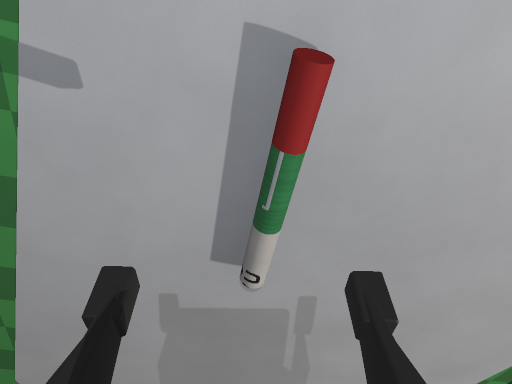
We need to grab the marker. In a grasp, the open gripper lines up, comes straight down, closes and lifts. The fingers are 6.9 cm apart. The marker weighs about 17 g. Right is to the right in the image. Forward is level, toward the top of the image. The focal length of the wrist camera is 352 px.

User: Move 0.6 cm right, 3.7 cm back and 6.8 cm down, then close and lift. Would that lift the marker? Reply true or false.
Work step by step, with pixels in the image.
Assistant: Open fingertips: (195, 215) and (321, 218)
Their height above the table: 0.4 cm
Way in: clear.
The fingers overlap it by 1.2 cm from their tips.
Width at the pads: 1.7 cm
Once gripped, the pads press on it about 10° from head-on.
Weight: about 17 g
Center of mass: (275, 193), 2.0 cm horizontally from the middle of where it's gripped
The pads can hold that.
Answer: true

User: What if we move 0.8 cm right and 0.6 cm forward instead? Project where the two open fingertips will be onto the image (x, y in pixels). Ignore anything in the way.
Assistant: (158, 264) and (374, 268)

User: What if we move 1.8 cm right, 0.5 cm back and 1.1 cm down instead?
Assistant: (199, 260) and (388, 264)

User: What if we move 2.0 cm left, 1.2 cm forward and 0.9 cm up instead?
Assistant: (51, 275) and (291, 280)

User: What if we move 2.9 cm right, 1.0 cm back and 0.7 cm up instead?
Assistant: (226, 311) and (430, 315)

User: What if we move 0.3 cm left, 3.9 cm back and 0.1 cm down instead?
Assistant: (153, 333) and (323, 336)

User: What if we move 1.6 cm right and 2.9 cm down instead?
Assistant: (196, 215) and (371, 219)
